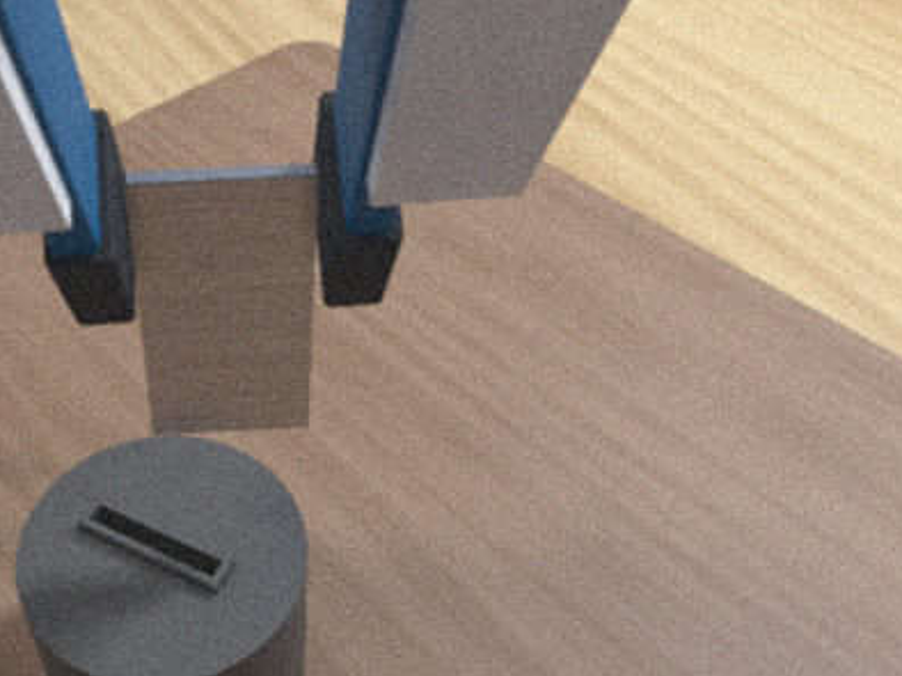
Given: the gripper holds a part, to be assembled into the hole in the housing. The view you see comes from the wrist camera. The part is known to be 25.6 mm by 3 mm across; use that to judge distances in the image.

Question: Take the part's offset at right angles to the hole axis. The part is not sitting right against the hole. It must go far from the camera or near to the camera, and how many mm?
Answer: Near to the camera, by 3.5 mm.
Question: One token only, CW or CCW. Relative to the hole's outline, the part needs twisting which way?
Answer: CW
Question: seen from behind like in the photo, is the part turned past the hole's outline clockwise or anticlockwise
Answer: anticlockwise
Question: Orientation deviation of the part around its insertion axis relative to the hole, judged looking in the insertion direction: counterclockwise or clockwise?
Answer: counterclockwise
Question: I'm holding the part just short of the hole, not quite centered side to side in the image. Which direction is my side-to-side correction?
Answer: Leftward.
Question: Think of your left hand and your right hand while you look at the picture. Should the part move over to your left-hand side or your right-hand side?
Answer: It should move over to the left-hand side.
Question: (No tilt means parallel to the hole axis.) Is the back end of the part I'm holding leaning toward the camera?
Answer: No.
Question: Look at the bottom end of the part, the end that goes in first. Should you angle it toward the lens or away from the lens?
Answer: away
